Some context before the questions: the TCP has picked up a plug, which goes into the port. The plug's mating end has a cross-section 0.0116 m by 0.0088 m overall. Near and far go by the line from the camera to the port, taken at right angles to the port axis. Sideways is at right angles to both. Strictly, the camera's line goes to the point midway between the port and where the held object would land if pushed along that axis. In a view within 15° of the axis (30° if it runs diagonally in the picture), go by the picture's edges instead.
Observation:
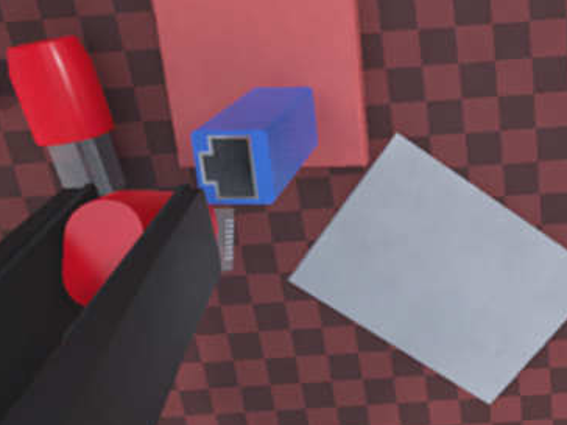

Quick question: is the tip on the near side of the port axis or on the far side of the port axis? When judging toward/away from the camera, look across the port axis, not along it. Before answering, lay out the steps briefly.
Tip at [216, 238], port at [233, 167]
Gap along the axis ≈ 6.9 mm
Pushed straight in, it lands at [229, 223]
Its miss has a component of 45.5 px to the far side
Scale that way ≈ 4.56 px/mm
Offset = 45.5 / 4.56 = 10.0 mm
=> far side
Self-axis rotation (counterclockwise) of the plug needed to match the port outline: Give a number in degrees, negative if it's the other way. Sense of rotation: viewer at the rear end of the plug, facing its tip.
1
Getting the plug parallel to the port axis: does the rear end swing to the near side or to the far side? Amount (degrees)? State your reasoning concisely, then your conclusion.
Tip at [216, 238]
30 mm back along its center line: [135, 249]
If it were straight, that would be at [140, 327]
The difference has a component of 48.3 px to the near side
At about 5.75 px/mm, that's 48.3 / 5.75 = 8.4 mm
Its rear end leans asin(8.4 / 30) = 16° that way, so its tip points to the far side
=> far side, 16 deg
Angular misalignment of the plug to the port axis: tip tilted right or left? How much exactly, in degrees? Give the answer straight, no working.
right, 16 deg
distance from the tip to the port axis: 12.1 mm
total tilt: 23 deg
